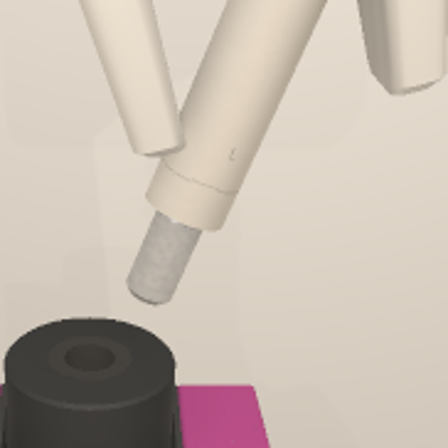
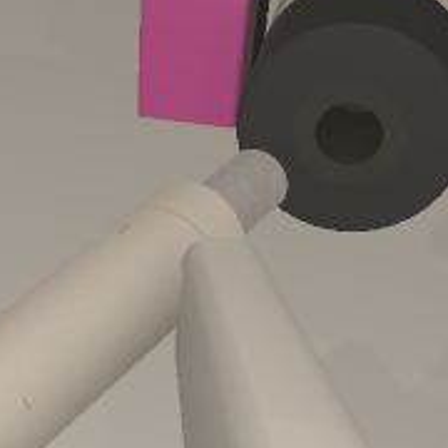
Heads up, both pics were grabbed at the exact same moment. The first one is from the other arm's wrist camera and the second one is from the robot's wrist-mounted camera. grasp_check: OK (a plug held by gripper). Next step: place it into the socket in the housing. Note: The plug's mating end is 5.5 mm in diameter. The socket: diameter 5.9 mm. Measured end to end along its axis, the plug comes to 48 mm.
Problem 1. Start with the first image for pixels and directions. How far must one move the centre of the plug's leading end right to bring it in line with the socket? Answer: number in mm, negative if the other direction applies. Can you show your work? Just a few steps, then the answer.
Tip at [146, 296], socket at [89, 357]
Gap along the axis ≈ 7.6 mm
Pushed straight in, it lands at [143, 353]
Its miss has a component of 53.8 px right
Scale that way ≈ 8.65 px/mm
Offset = 53.8 / 8.65 = 6.2 mm
=> -6.2

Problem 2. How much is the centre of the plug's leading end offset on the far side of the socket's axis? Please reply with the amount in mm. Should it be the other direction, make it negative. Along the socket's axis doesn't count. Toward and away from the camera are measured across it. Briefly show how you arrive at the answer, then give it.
The first image: tip at [146, 296], socket at [89, 357]
The second image: tip at [262, 175], socket at [348, 134]
Let g be the gap along the axis, d the offset away from the first image's camera, and s the offset to the right in the first image
s ≈ 6.2 mm
In the first image it looks 7.0 mm out along the axis: 0.85 g + 0.52 d - 0.02 s = 7.0
In the second image it looks 4.7 mm out along the axis: 0.44 g + 0.9 d + 0.05 s = 4.7
Solving: g = 7.7 mm, d = 1.1 mm
=> 1.1

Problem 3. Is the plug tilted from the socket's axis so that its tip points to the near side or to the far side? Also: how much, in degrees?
3° to the near side

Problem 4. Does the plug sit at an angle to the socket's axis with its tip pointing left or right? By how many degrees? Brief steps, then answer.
Tip at [146, 296]
30 mm back along its center line: [257, 44]
If it were straight, that would be at [156, 27]
The difference has a component of 103.0 px right
At about 10.04 px/mm, that's 103.0 / 10.04 = 10.3 mm
Its back end leans asin(10.3 / 30) = 20° that way, so its tip points left
=> 20° left
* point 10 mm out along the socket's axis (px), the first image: [90, 280]
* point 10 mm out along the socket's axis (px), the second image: [336, 187]
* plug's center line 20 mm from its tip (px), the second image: [133, 285]
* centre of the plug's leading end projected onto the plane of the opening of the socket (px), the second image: [275, 136]

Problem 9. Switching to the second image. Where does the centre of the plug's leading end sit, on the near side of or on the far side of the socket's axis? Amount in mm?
1.9 mm to the far side

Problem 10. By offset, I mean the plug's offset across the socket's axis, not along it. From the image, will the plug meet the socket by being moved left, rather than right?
No

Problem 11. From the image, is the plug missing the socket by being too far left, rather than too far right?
Yes

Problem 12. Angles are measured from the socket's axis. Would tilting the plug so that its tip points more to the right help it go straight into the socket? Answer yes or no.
no
